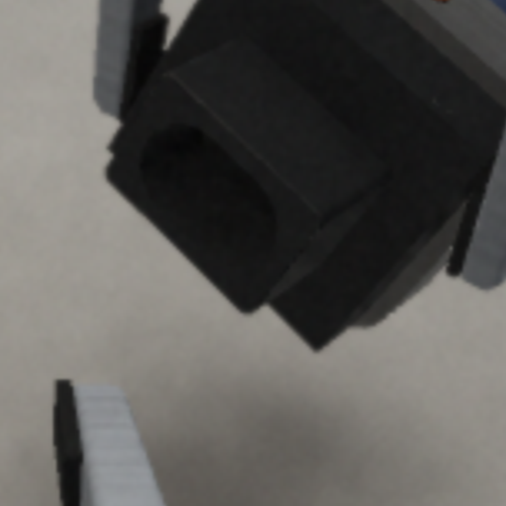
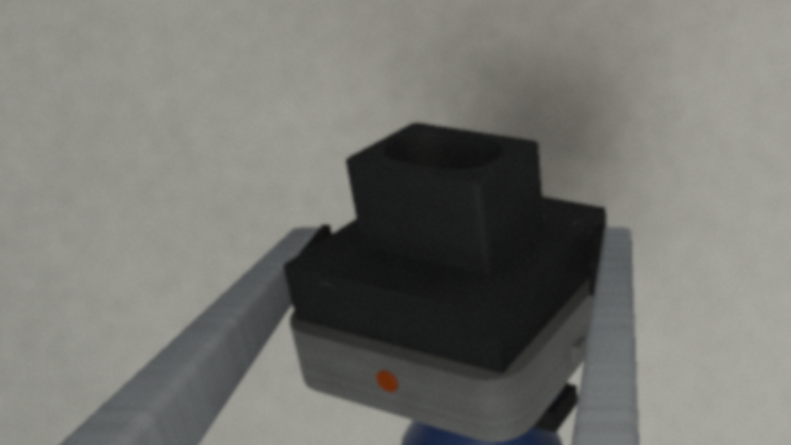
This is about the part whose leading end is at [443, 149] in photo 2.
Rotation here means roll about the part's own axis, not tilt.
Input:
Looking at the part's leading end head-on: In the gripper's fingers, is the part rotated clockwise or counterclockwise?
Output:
clockwise

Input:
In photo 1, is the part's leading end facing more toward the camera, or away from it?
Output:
toward

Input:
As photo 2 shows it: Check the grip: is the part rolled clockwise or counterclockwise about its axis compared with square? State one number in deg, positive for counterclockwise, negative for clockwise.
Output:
-21

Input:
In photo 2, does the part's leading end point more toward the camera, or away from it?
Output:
toward
